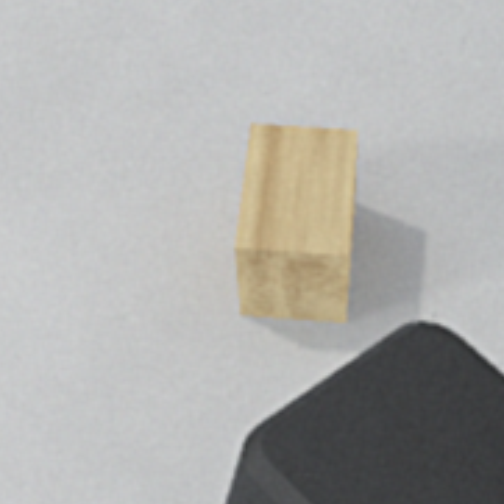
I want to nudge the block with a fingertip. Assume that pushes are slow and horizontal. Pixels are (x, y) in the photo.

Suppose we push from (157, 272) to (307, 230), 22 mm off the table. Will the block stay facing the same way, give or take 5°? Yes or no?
No
